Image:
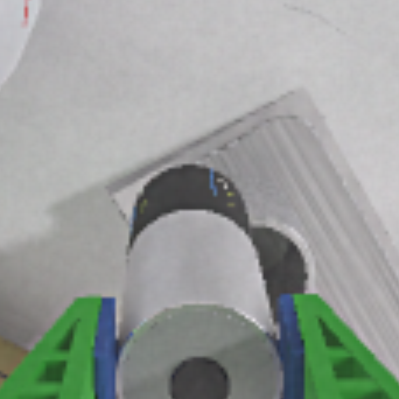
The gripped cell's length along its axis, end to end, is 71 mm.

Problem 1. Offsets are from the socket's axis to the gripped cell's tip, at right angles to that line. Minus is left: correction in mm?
10.2 mm

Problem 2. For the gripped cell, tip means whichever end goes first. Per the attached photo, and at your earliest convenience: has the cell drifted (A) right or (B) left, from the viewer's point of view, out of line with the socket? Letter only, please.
B

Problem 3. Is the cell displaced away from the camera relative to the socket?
No
